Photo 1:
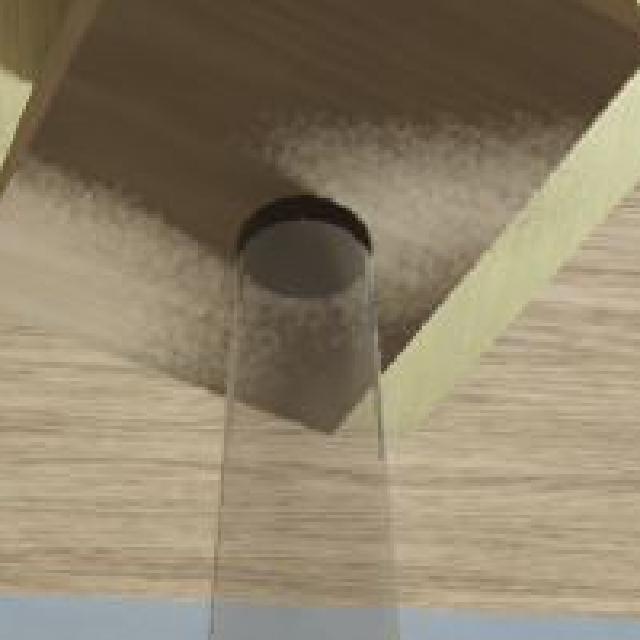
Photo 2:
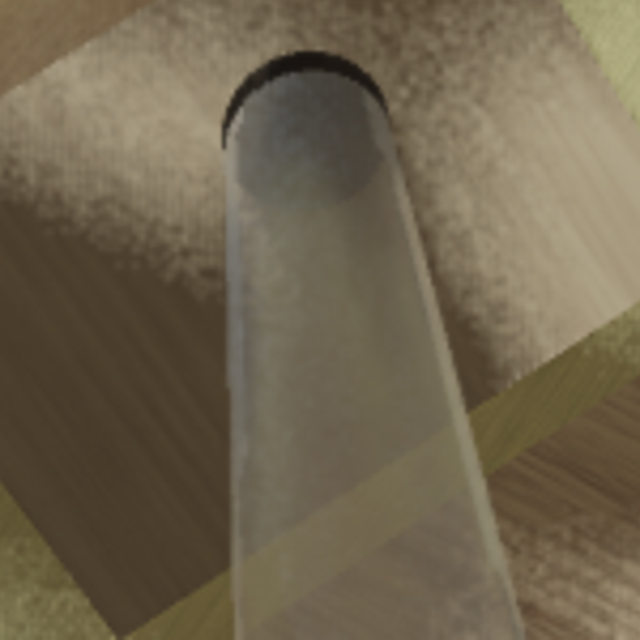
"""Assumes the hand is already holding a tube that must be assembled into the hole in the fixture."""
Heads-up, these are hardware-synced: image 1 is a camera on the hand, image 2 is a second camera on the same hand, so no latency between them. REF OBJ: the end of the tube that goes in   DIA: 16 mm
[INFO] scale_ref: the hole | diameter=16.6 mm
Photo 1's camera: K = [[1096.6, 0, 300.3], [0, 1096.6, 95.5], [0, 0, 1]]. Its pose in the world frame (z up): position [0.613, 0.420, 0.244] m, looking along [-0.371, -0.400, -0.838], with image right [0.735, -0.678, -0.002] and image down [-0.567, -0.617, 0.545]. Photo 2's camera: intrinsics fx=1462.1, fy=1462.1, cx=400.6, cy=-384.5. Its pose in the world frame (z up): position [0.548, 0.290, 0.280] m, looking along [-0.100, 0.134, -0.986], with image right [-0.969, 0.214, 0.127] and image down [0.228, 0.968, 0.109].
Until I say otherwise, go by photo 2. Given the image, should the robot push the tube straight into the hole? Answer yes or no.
Yes. It's lined up and straight, so slide it straight in.
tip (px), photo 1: [304, 266]
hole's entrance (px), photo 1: [304, 249]
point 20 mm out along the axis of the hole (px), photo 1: [304, 375]
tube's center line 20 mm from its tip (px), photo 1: [304, 398]
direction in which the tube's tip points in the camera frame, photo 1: [0.00, -0.54, 0.84]
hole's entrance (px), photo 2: [306, 131]
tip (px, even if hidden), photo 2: [308, 146]
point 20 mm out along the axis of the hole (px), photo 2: [321, 239]
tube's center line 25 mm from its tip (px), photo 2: [329, 294]
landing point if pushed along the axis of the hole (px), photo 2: [306, 131]
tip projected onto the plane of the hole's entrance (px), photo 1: [304, 249]
